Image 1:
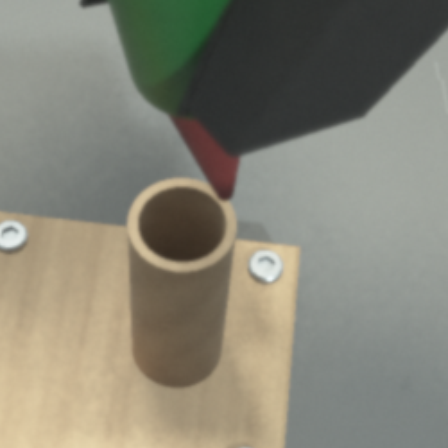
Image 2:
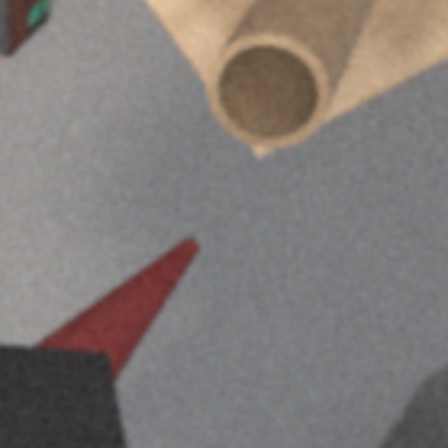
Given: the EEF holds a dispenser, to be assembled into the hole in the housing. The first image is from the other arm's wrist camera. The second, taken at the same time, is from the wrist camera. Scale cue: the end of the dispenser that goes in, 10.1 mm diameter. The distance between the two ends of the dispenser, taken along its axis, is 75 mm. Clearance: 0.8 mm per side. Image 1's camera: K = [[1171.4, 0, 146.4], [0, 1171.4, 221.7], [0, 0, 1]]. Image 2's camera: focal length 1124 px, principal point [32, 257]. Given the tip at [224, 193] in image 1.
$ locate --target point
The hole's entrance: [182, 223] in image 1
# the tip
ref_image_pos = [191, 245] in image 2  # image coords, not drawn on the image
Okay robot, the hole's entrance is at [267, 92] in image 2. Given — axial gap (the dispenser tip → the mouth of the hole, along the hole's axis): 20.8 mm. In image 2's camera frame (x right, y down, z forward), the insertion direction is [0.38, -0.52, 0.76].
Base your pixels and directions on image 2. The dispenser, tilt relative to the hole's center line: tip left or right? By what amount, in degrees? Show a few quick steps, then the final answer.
Tip at [191, 245]
10 mm back along its center line: [144, 294]
If it were straight, that would be at [164, 296]
The difference has a component of 18.5 px left
At about 9.96 px/mm, that's 18.5 / 9.96 = 1.9 mm
Its back end leans asin(1.9 / 10) = 11° that way, so its tip points right
Answer: 11° right

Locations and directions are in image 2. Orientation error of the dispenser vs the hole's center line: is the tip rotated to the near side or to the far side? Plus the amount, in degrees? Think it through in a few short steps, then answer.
Tip at [191, 245]
10 mm back along its center line: [144, 294]
If it were straight, that would be at [164, 296]
The difference has a component of 9.1 px to the far side
At about 7.76 px/mm, that's 9.1 / 7.76 = 1.2 mm
Its back end leans asin(1.2 / 10) = 7° that way, so its tip points to the near side
Answer: 7° to the near side

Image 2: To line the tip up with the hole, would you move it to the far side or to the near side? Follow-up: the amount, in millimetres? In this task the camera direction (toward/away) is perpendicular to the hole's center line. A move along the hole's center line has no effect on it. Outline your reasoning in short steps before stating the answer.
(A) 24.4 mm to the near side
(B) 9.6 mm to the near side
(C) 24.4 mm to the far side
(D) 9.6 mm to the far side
Image 2: tip at [191, 245], hole at [267, 92]
Image 1: tip at [224, 193], hole at [182, 223]
Let g be the gap along the axis, d the offset away from image 2's camera, and s the offset to the right in image 2
s ≈ 0.6 mm
In image 2 it looks 17.9 mm out along the axis: 0.45 g + 0.89 d = 17.9
In image 1 it looks 3.7 mm out along the axis: 0.52 g - 0.77 d + 0.37 s = 3.7
Solving: g = 20.9 mm, d = 9.6 mm
Answer: B
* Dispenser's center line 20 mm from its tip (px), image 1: [210, 115]
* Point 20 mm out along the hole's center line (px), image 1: [186, 135]
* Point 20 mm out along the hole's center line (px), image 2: [224, 171]
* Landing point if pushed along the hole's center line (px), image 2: [237, 158]
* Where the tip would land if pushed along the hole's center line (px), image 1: [216, 280]

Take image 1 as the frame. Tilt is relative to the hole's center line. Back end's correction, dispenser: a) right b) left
a
